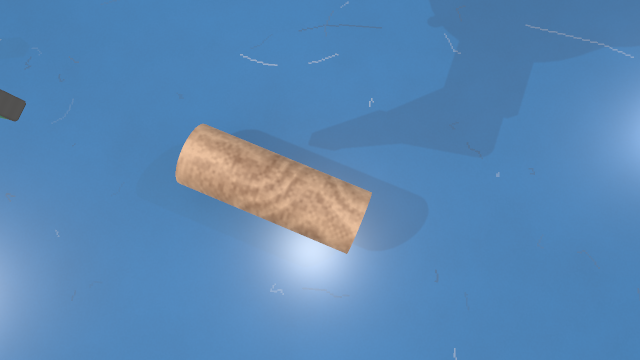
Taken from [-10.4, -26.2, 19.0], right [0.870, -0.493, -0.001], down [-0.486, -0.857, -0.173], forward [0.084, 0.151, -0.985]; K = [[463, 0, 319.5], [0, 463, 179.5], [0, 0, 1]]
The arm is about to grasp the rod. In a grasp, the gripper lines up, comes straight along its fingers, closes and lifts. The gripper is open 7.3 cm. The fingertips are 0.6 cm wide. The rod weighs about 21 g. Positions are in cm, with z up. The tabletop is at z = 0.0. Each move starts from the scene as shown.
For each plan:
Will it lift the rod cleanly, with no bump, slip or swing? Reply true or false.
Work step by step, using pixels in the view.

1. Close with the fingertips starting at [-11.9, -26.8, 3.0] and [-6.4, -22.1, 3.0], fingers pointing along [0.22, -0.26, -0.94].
Open fingertips: [290, 297] and [361, 102]
Their height above the table: 3.0 cm
Way in: clear.
Between the pads: nothing. They close 0.4 cm short of it.
Answer: false

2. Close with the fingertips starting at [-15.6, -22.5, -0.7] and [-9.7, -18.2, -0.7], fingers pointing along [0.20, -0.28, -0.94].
Open fingertips: [170, 245] and [245, 94]
Their height above the table: -0.7 cm
Way in: a finger hits the table at [233, 72].
Answer: false
